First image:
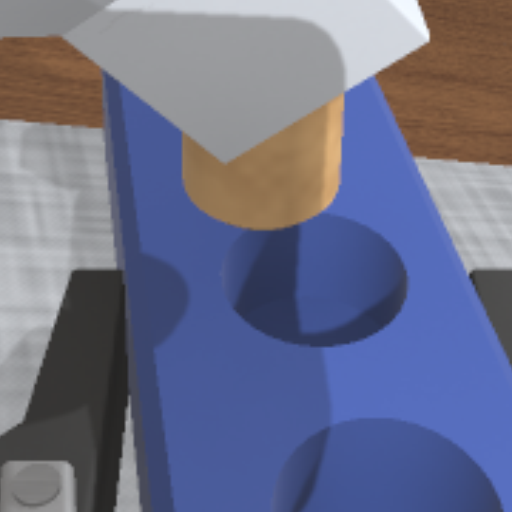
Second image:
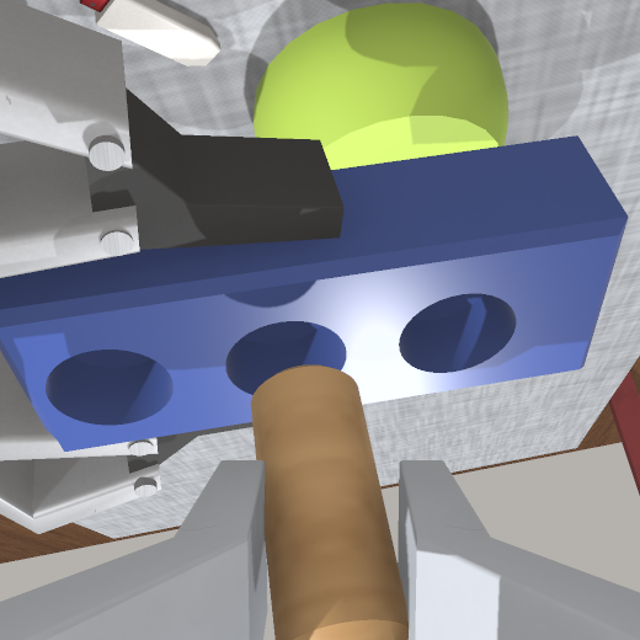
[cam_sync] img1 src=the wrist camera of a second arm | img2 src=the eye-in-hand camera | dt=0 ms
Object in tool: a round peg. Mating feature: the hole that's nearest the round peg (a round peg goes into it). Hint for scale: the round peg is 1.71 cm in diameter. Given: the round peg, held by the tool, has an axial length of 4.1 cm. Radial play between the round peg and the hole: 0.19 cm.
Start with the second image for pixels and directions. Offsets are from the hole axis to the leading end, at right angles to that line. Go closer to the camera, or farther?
Farther.

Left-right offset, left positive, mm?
-2.0 mm

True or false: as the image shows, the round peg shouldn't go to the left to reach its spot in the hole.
False
